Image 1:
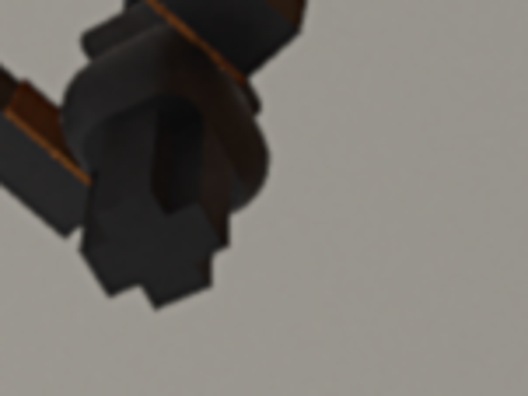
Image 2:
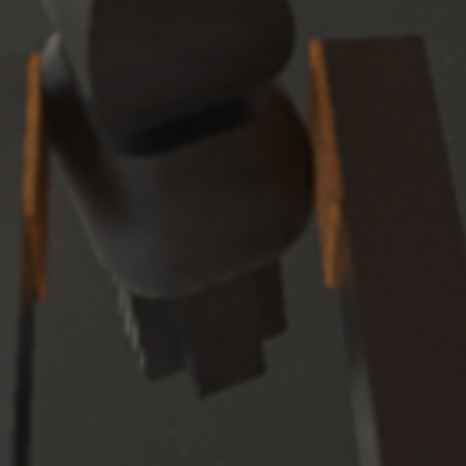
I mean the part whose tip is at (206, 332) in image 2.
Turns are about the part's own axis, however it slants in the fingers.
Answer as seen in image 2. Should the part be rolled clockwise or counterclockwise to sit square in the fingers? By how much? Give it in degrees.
clockwise, 18.8°
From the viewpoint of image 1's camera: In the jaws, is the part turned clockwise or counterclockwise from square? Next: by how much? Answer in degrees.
clockwise, 18.8°
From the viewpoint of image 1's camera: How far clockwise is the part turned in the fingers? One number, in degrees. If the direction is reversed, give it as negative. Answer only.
18.8
